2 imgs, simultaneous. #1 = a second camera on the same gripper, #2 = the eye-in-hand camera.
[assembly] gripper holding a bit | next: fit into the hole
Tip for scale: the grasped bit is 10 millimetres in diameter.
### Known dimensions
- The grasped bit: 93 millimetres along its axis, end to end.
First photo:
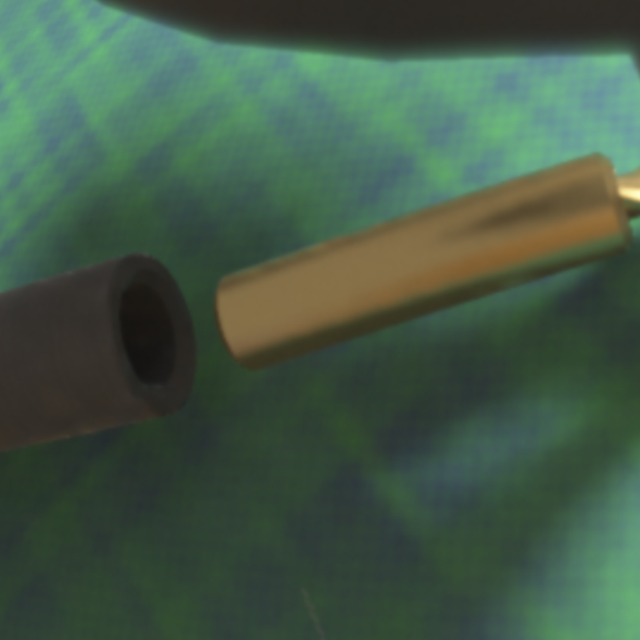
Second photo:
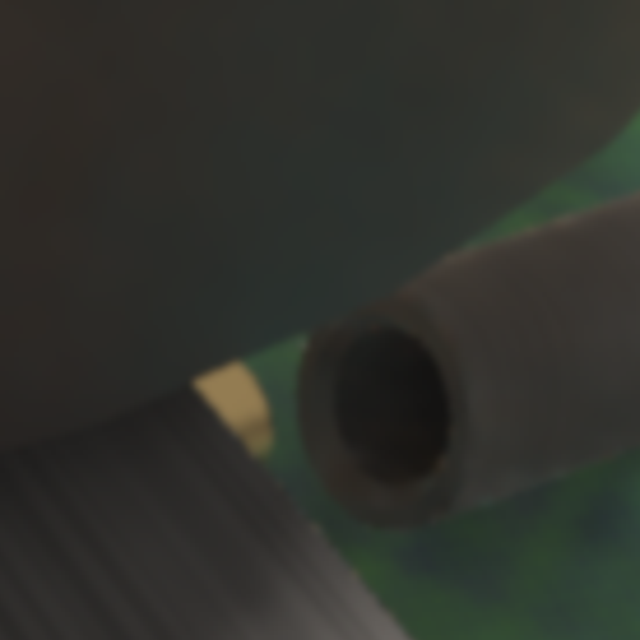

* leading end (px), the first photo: (233, 326)
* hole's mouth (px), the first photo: (156, 332)
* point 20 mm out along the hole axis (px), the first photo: (313, 294)
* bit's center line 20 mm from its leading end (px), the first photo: (409, 266)
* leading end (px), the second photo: (228, 415)
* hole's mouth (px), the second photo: (376, 413)
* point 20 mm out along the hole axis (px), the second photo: (138, 497)
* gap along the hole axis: 12 mm
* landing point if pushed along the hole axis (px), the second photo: (365, 368)
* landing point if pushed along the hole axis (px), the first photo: (144, 347)
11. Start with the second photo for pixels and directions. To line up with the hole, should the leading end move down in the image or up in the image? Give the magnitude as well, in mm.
3 mm down
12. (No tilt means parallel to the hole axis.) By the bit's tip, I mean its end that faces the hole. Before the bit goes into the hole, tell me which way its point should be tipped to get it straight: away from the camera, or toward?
Toward
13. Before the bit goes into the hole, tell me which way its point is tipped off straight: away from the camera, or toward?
Away
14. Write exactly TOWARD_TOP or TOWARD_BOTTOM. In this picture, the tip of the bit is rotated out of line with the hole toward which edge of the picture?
TOWARD_TOP
